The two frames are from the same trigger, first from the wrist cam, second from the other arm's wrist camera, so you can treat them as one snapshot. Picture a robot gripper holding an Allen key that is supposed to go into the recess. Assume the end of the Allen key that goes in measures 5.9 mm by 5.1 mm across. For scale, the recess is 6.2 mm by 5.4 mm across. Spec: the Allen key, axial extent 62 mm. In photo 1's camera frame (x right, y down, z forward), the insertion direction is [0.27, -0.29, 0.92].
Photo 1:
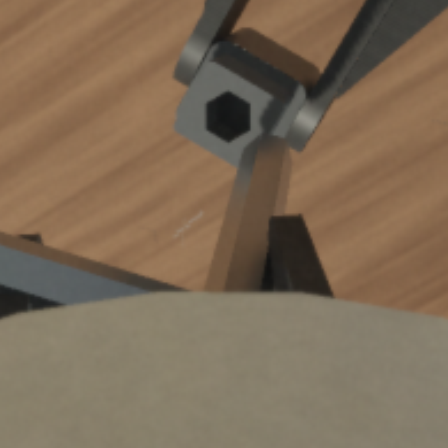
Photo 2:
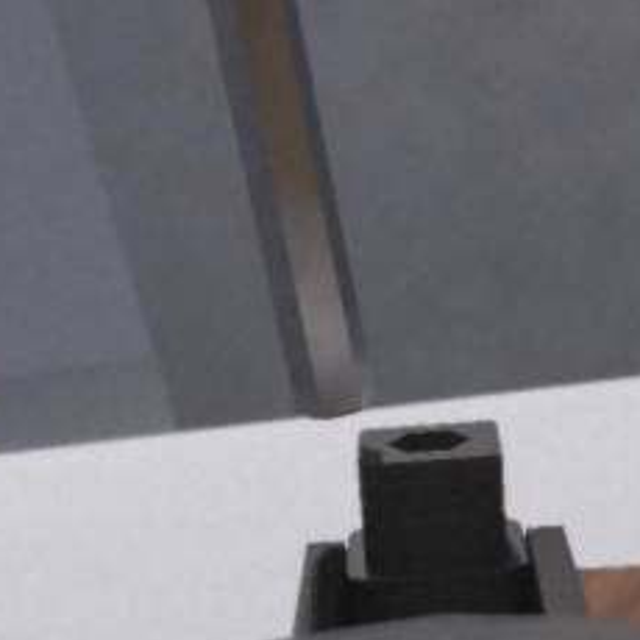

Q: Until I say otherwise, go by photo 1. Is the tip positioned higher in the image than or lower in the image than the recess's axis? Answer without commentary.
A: Lower
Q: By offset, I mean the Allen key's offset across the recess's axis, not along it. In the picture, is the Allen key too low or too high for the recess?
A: It's too low in the picture.
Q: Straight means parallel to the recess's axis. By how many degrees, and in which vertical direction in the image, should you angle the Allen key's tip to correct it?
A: 4° down
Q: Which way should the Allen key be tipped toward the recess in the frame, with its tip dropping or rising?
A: dropping
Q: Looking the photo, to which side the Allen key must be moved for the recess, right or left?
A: Left
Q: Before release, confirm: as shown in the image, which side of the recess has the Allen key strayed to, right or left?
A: Right
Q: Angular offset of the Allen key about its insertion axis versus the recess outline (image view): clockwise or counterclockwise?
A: counterclockwise
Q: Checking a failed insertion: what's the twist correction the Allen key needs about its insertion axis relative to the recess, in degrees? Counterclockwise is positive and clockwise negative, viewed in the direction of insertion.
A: -12°
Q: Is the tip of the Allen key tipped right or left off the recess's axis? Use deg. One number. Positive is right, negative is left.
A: -6
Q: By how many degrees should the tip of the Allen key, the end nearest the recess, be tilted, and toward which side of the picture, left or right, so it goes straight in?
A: 6° to the right
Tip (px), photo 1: (268, 155)
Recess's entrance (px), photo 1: (228, 116)
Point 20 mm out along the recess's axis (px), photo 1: (194, 146)
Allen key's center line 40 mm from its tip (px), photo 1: (244, 265)
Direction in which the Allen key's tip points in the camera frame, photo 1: [0.17, -0.36, 0.92]
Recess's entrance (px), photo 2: (428, 441)
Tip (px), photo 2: (337, 410)
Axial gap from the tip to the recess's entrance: 3 mm
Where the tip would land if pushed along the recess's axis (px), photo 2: (340, 444)
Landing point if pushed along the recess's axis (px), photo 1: (271, 151)
